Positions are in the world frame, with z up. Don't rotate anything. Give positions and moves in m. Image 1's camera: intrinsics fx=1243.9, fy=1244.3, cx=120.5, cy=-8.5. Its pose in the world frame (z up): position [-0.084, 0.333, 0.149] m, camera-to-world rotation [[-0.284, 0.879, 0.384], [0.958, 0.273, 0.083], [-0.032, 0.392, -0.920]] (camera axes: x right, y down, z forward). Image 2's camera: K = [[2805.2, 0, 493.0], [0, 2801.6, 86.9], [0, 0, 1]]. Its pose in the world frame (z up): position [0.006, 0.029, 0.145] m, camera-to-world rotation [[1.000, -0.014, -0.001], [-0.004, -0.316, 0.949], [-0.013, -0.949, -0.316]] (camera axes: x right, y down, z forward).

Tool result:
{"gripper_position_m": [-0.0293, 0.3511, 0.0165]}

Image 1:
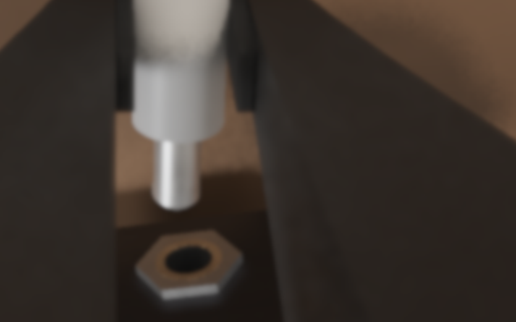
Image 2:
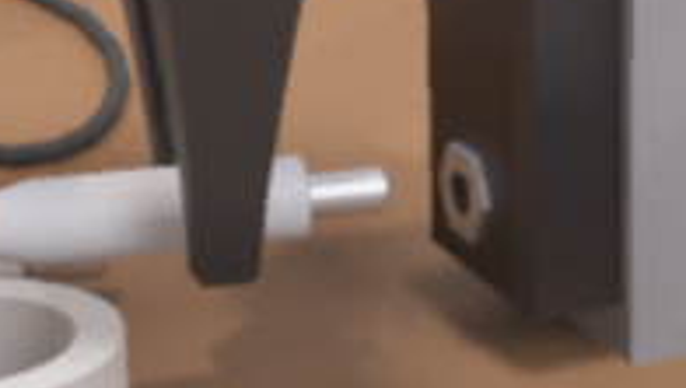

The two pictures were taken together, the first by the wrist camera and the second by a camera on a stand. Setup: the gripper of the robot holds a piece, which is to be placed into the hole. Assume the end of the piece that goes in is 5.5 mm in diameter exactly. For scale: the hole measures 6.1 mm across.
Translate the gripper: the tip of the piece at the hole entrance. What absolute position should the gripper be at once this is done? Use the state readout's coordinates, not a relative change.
[-0.0201, 0.3556, 0.0141]
